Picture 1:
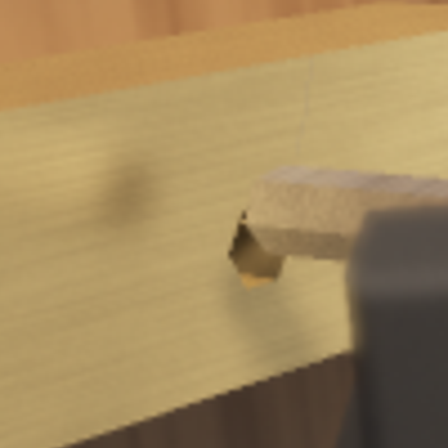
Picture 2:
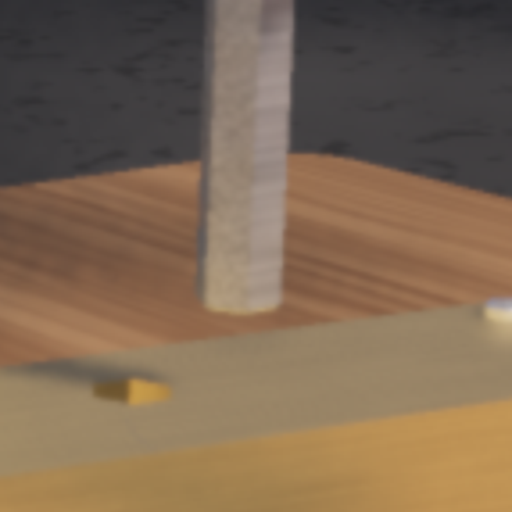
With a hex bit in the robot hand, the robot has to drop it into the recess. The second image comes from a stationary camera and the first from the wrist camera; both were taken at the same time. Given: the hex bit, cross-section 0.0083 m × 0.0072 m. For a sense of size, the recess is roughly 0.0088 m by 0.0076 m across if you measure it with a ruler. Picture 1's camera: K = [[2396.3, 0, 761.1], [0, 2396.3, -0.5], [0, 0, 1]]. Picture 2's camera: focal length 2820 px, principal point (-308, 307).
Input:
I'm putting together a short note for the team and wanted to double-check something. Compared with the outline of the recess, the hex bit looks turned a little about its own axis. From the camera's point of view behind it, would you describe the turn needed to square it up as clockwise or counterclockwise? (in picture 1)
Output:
Clockwise
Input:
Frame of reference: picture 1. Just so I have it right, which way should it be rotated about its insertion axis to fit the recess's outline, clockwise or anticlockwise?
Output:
Clockwise
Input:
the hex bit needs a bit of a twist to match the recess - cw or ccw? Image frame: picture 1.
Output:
cw
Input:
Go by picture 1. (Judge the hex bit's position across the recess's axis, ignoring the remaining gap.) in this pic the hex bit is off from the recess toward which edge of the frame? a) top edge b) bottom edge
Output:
a
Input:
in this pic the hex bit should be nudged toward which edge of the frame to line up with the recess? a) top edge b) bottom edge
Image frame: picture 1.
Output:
b
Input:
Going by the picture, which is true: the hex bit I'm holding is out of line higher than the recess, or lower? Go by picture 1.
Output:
higher
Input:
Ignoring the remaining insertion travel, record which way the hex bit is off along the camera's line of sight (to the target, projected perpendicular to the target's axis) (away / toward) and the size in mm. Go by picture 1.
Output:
Toward, 9 mm
